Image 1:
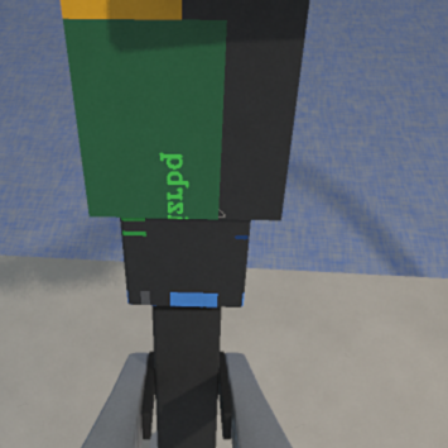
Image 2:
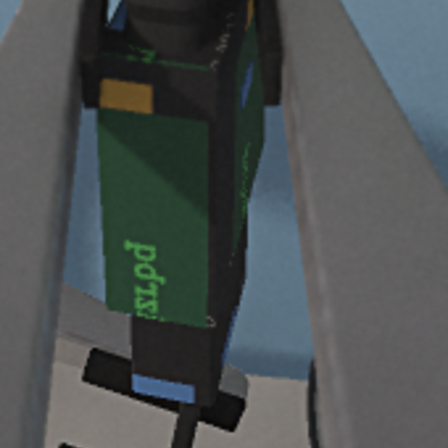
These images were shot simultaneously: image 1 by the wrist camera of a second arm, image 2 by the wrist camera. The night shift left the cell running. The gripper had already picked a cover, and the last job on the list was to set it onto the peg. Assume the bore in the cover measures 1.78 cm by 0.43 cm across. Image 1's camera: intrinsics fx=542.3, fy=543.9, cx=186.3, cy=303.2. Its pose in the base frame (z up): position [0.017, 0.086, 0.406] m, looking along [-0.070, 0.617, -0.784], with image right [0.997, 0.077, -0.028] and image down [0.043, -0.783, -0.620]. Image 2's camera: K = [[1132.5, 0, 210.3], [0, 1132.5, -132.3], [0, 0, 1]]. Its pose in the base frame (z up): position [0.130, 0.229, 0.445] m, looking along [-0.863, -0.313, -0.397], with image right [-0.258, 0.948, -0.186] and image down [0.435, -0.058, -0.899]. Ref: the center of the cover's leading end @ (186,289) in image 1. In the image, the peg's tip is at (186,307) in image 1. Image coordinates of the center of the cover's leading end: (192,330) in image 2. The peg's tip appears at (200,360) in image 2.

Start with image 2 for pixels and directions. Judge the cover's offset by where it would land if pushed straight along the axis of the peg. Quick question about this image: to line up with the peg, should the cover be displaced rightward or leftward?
It should be displaced rightward.
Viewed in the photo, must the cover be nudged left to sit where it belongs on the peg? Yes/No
No
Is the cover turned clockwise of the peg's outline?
Yes.
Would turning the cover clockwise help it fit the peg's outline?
No.
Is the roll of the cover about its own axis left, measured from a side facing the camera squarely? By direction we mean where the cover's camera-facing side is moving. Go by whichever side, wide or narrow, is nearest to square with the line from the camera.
yes
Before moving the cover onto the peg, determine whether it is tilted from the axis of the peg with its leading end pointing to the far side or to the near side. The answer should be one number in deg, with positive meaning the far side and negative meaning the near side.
-0.1
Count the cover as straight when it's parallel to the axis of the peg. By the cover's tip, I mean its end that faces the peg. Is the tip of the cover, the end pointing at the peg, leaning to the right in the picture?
Yes
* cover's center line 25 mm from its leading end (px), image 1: (186,192)
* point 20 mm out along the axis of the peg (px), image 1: (186,230)
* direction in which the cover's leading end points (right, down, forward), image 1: [0.00, 0.76, 0.65]
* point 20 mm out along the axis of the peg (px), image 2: (219,273)
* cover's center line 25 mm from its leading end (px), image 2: (192,211)
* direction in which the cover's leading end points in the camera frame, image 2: [0.00, 0.89, 0.46]
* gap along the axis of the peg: 6 mm
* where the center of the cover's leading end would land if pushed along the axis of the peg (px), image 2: (187,356)
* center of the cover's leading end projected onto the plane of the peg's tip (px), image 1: (186,312)
